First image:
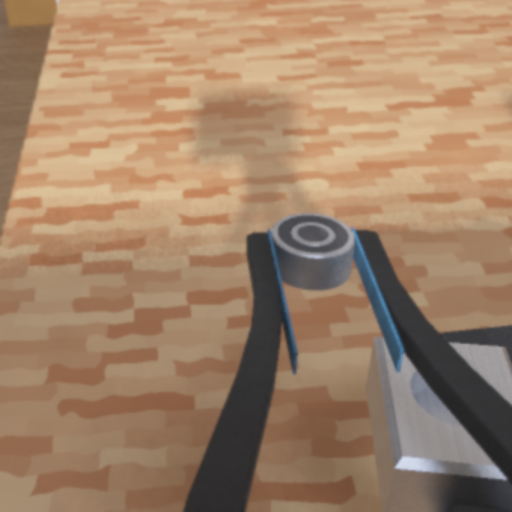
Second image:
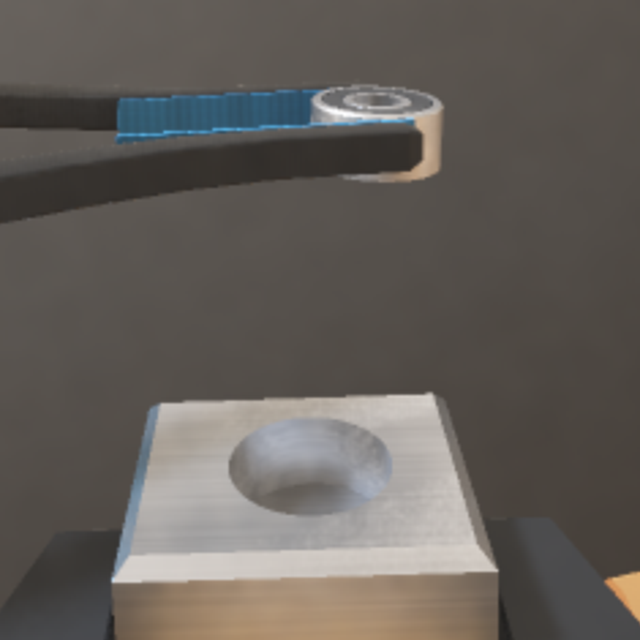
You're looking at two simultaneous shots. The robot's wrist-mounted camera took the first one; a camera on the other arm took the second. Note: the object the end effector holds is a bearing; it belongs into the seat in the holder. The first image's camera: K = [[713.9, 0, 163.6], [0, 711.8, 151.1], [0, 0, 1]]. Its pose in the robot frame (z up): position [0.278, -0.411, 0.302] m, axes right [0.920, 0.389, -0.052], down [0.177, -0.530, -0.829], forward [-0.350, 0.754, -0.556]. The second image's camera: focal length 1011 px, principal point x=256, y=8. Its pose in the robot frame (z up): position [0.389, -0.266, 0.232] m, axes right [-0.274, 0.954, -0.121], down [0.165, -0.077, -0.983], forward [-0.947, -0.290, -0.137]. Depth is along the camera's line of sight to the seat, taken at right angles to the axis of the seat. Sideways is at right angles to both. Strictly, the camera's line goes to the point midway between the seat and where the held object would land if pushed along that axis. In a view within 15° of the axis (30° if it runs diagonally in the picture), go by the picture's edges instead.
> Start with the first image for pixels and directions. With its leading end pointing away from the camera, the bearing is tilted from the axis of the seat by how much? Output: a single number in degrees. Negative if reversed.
-3

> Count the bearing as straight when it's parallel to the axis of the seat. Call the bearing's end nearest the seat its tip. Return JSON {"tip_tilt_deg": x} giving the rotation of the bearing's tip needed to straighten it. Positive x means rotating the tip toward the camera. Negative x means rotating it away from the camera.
{"tip_tilt_deg": -3}

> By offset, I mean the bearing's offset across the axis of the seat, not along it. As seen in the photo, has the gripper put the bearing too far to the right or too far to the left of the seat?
It has put it too far to the left.

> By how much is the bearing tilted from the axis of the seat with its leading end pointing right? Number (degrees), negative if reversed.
1

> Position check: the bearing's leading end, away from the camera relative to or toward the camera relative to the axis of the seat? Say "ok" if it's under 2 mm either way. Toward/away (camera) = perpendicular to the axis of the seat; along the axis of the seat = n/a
Away

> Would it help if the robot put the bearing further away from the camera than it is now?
No
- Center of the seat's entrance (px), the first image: x=453, y=392
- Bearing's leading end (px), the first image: x=310, y=266
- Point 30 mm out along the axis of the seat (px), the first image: x=479, y=287
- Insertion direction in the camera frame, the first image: [0.03, 0.87, 0.49]
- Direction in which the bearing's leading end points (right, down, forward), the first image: [0.02, 0.90, 0.44]
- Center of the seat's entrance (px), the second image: x=310, y=462
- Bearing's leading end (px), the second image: x=374, y=161
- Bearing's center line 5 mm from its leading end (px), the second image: x=376, y=126
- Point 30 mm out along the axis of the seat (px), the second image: x=299, y=201
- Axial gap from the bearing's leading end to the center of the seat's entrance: 24 mm
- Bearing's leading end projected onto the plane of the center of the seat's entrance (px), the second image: x=379, y=323
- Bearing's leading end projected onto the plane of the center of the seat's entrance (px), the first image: x=302, y=344

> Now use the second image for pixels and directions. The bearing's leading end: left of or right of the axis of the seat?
Right
